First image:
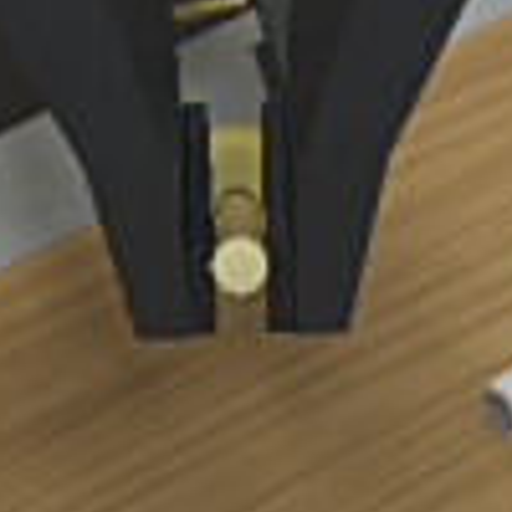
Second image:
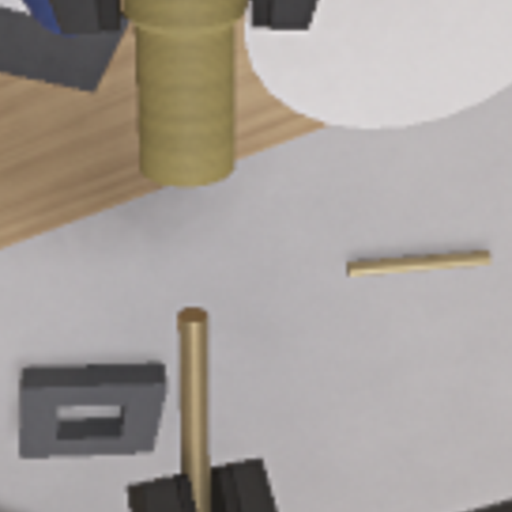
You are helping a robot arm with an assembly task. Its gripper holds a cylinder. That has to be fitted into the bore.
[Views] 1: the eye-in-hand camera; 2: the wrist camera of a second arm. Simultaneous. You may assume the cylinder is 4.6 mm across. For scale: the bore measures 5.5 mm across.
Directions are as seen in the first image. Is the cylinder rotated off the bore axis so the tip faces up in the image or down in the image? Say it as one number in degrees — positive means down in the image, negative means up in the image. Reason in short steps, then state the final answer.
Tip at [237, 216]
30 mm back along its center line: [239, 248]
If it were straight, that would be at [239, 248]
The difference has a component of 0.0 px down in the image
At about 11.24 px/mm, that's 0.0 / 11.24 = 0.0 mm
Its tail end leans asin(0.0 / 30) = 0° that way
Answer: 0

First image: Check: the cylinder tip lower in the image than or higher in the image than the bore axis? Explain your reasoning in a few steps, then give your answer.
Tip at [237, 216], bore at [237, 211]
Gap along the axis ≈ 22.9 mm
Pushed straight in, it lands at [237, 197]
Its miss has a component of 13.7 px up in the image
Scale that way ≈ 8.57 px/mm
Offset = 13.7 / 8.57 = 1.6 mm
Answer: Higher

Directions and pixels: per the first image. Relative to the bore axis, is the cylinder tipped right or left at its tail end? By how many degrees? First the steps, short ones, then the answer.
Tip at [237, 216]
30 mm back along its center line: [239, 248]
If it were straight, that would be at [239, 248]
The difference has a component of 0.3 px right
At about 10.88 px/mm, that's 0.3 / 10.88 = 0.0 mm
Its tail end leans asin(0.0 / 30) = 0° that way
Answer: 0 deg

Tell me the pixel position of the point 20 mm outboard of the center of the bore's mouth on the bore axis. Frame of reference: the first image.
[238, 228]

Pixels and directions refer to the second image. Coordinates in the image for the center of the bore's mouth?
[187, 166]

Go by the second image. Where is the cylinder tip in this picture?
[193, 315]

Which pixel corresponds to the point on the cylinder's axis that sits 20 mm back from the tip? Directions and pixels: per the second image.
[194, 426]

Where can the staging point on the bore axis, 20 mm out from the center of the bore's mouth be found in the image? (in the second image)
[189, 292]

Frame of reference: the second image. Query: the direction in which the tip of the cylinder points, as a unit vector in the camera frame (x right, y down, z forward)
[-0.02, -0.86, -0.50]

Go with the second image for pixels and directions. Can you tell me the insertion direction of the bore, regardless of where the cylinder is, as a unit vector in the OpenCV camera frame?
[-0.02, -0.86, -0.50]

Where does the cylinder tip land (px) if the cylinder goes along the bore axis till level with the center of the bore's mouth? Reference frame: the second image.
[190, 171]
